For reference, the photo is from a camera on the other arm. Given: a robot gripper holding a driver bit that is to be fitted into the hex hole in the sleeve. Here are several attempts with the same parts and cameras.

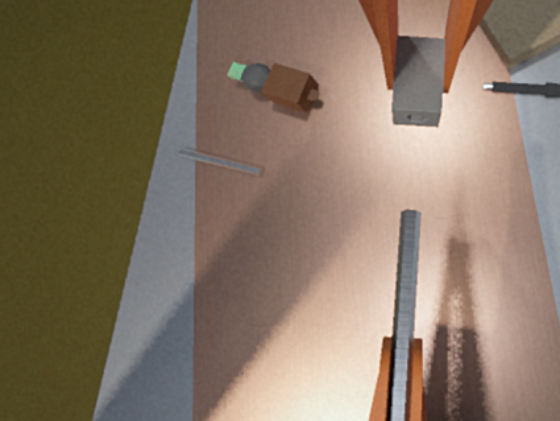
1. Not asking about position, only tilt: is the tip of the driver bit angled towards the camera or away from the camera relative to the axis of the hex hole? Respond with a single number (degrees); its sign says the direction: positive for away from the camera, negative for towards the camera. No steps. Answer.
2
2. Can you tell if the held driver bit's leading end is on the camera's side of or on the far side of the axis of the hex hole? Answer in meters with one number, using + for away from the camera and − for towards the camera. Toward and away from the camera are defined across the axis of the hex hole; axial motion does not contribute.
-0.0033

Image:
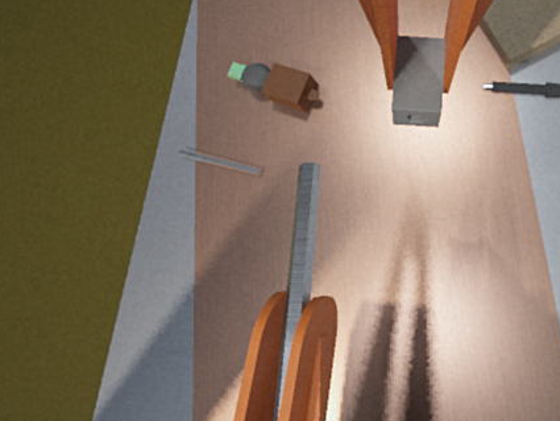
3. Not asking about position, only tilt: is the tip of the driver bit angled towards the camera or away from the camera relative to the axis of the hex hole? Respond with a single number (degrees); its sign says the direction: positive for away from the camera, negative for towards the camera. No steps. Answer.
7
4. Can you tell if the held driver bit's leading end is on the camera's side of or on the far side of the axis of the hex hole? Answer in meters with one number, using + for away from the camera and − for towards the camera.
-0.0083

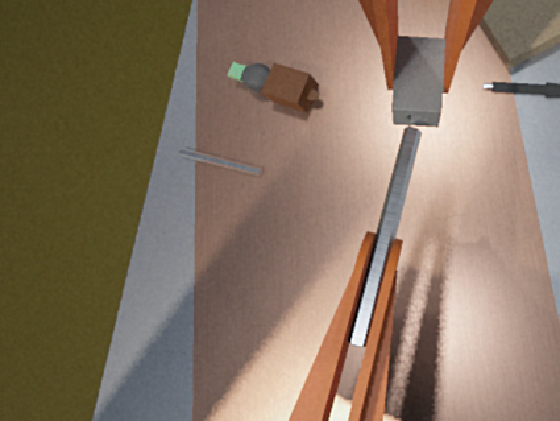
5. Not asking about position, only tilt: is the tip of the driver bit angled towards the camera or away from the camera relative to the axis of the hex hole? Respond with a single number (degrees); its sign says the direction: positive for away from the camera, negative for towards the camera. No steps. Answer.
-3
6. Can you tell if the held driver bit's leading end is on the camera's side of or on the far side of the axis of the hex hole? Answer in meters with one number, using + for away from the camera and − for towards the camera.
-0.0011

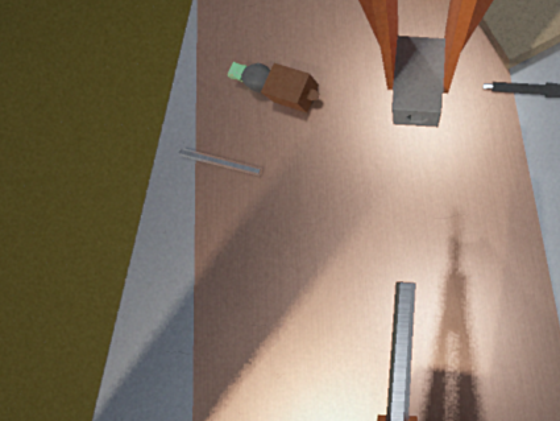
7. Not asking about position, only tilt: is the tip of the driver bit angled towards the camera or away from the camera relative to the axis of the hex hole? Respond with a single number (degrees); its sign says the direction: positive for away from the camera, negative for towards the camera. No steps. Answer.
0
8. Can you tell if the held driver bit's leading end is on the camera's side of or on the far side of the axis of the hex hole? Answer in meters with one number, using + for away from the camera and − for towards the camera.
0.0000

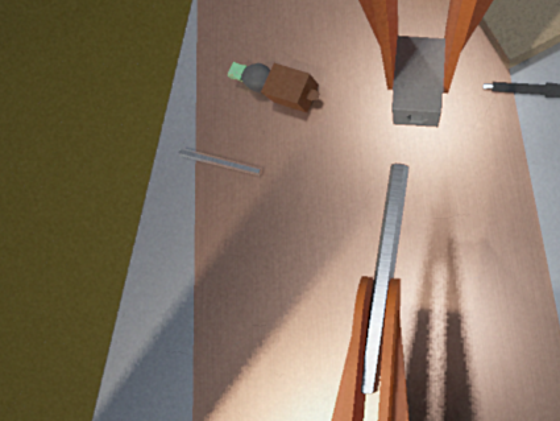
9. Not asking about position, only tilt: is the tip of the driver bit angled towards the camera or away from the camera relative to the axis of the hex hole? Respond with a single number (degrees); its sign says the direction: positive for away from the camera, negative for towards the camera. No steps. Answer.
-4
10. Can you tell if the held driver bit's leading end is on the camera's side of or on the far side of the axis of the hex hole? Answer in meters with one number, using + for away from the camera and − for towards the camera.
0.0012

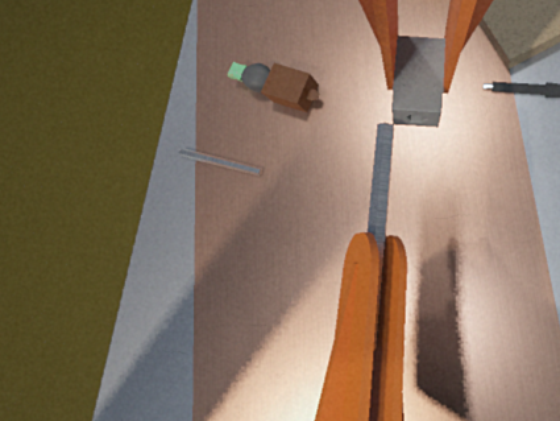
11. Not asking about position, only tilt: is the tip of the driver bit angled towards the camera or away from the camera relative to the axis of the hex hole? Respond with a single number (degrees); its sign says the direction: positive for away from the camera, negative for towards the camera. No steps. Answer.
0
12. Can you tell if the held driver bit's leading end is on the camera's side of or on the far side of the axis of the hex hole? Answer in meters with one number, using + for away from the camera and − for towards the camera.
-0.0014
